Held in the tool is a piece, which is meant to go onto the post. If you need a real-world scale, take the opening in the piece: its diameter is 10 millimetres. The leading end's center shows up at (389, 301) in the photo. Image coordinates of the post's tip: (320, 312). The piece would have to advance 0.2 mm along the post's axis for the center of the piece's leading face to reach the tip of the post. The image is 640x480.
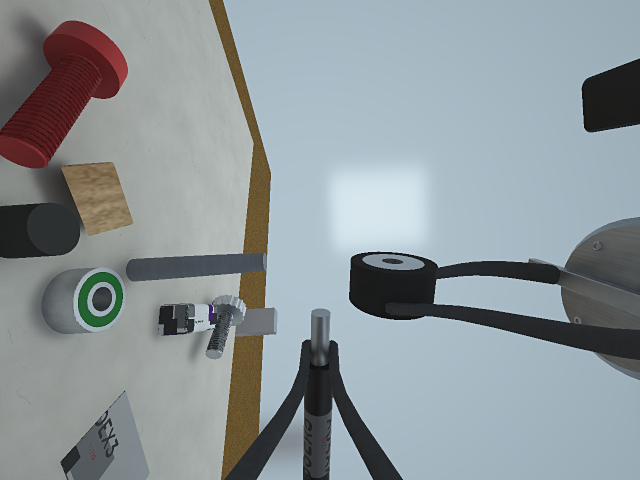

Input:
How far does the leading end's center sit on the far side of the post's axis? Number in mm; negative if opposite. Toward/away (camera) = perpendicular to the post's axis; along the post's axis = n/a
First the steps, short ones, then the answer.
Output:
Leading end at (389, 301), post at (320, 312)
Gap along the axis ≈ 0.2 mm
Pushed straight on, it lands at (389, 302)
Its miss has a component of 16.8 px farther from the camera
Scale that way ≈ 0.9 px/mm
Offset = 16.8 / 0.9 = 18.7 mm
Answer: 18.7

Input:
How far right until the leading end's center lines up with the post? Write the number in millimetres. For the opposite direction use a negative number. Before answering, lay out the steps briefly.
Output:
Leading end at (389, 301), post at (320, 312)
Gap along the axis ≈ 0.2 mm
Pushed straight on, it lands at (389, 302)
Its miss has a component of 67.6 px right
Scale that way ≈ 2.16 px/mm
Offset = 67.6 / 2.16 = 31.3 mm
Answer: -31.3

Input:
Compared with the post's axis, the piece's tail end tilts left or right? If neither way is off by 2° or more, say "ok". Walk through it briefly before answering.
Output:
Leading end at (389, 301)
20 mm back along its center line: (392, 262)
If it were straight, that would be at (392, 262)
The difference has a component of 0.2 px left
At about 2.16 px/mm, that's 0.2 / 2.16 = 0.1 mm
Its tail end leans asin(0.1 / 20) = 0° that way
Answer: ok

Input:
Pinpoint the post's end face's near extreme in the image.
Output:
(319, 316)

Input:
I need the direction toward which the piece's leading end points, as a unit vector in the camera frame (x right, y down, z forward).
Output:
[-0.02, 0.98, 0.20]
